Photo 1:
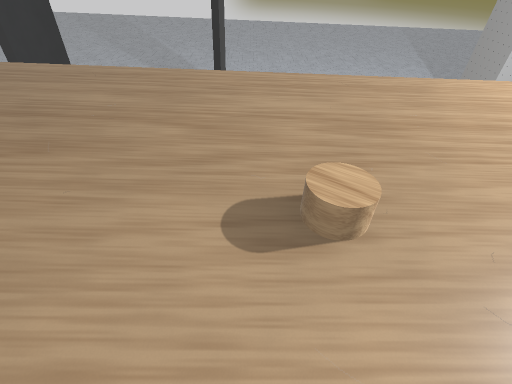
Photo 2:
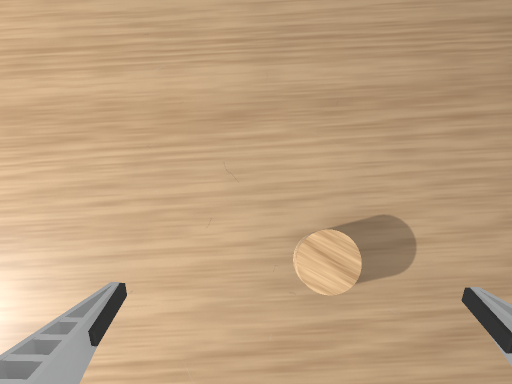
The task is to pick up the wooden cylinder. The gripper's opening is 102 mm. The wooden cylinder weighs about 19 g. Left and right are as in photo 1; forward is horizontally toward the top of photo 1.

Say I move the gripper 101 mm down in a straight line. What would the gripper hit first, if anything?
Nothing
